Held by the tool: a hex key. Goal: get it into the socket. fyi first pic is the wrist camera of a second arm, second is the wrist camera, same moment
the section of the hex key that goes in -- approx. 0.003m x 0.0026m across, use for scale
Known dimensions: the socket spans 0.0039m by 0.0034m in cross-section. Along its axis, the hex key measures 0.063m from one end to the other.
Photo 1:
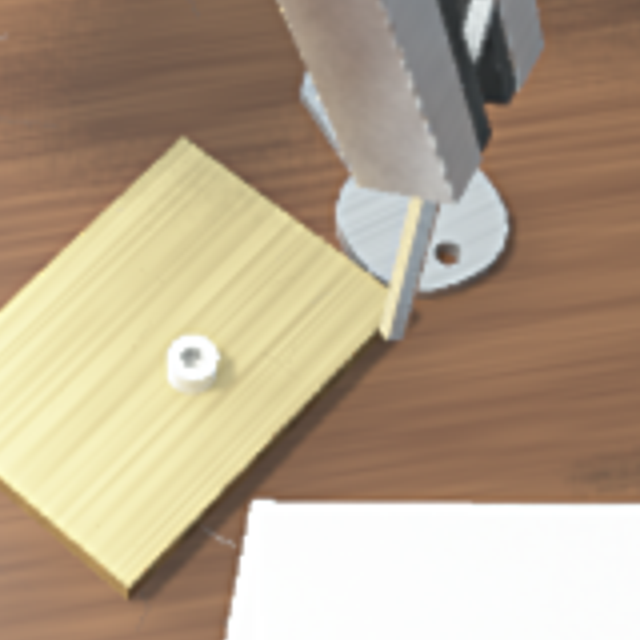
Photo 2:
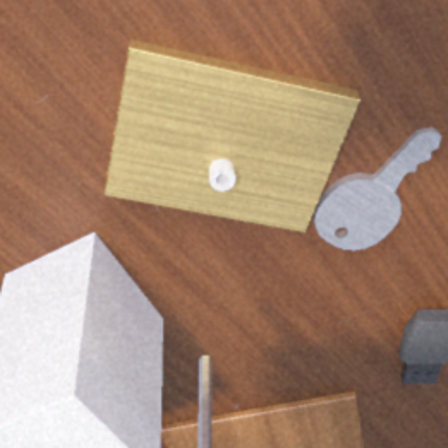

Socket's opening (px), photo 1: x=192, y=357
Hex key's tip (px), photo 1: x=393, y=329
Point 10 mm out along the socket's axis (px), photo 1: x=195, y=322
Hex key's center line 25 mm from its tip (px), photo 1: x=422, y=212
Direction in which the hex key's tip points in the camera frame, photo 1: [0.08, 0.39, 0.92]
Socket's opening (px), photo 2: x=222, y=179
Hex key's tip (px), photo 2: x=205, y=358
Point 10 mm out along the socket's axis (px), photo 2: x=224, y=201
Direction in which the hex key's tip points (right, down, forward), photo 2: [0.01, -0.71, 0.71]
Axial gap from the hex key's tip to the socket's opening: 40.2 mm
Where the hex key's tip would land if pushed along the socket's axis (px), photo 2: x=201, y=258
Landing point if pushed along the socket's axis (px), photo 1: x=348, y=473
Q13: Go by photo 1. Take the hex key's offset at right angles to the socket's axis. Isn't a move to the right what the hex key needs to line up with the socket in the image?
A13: No
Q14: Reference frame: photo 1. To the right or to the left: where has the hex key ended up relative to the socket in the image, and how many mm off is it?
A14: To the right, 23.1 mm
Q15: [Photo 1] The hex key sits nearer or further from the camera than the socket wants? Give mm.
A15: Nearer, 12.7 mm.
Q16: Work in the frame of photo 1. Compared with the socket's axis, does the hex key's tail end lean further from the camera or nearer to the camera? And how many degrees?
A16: 1° nearer
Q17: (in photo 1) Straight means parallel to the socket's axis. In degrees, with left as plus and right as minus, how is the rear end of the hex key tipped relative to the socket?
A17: +2°
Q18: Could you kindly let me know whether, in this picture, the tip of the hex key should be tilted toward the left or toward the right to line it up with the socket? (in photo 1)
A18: The tip should be tilted toward the left.
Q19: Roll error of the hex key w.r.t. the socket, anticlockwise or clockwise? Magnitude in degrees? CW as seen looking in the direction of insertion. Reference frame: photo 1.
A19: Can't tell exactly from this view: probably between 15° clockwise and 25° anticlockwise. A closer look or another angle would help.
